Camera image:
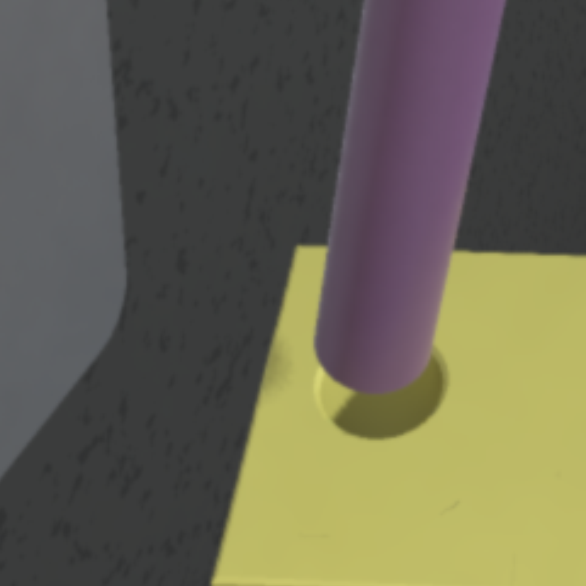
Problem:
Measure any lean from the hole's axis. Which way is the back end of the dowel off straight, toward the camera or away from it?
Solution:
Toward the camera, by 4.4°.

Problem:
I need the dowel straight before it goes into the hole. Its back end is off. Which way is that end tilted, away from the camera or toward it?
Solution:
Toward the camera.

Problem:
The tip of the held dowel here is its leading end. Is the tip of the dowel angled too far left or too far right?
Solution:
Too far left

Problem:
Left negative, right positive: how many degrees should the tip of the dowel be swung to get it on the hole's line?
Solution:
9.5°

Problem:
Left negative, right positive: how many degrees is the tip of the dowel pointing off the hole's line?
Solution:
-9.5°

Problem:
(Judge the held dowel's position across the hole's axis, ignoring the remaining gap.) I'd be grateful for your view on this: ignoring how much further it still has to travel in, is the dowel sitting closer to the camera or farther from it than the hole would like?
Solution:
closer

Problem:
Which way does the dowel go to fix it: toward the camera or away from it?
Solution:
Away from the camera, 3.8 mm.

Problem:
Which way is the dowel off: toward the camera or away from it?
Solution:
Toward the camera, 3.8 mm.
